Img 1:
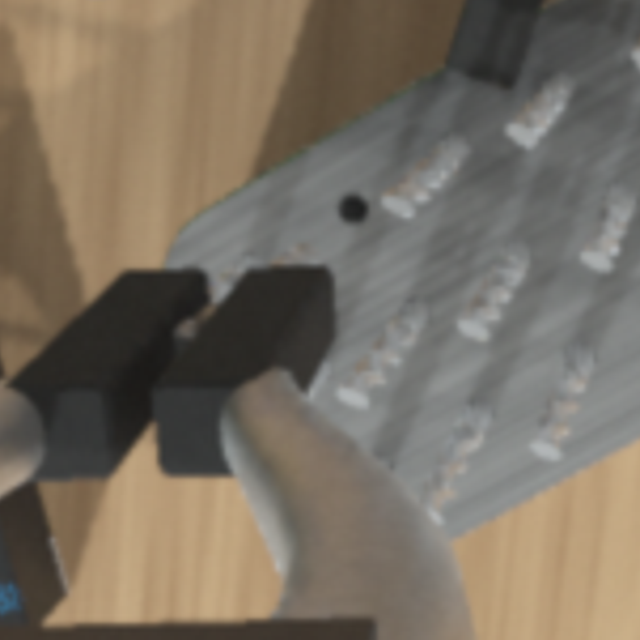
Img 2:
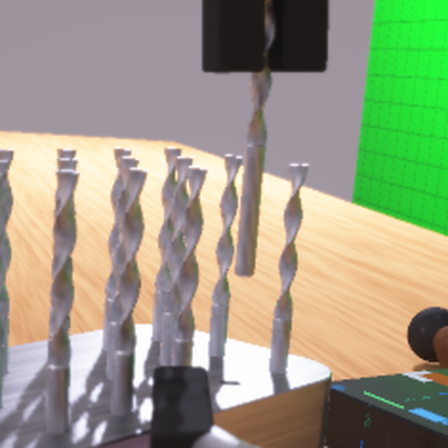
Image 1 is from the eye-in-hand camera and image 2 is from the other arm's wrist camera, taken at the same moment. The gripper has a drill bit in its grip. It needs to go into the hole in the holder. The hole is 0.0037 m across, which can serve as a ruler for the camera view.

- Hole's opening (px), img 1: x=353, y=209
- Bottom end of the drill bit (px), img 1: x=304, y=258
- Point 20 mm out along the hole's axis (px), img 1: x=315, y=242
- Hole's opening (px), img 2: x=231, y=383
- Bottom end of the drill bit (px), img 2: x=244, y=275
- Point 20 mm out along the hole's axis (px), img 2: x=241, y=268
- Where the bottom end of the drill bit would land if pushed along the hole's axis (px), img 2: x=234, y=379
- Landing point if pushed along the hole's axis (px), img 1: x=340, y=226

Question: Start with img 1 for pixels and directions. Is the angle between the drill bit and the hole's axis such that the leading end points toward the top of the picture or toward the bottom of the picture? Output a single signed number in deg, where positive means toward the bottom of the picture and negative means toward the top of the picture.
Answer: 3

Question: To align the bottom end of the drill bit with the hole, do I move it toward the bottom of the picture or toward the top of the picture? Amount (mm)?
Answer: Up, 2.1 mm

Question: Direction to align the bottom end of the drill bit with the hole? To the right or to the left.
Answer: Right

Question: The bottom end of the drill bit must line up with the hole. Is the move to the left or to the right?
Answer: Right

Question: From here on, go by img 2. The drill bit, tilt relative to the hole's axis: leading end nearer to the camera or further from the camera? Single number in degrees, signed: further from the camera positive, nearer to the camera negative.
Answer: 4
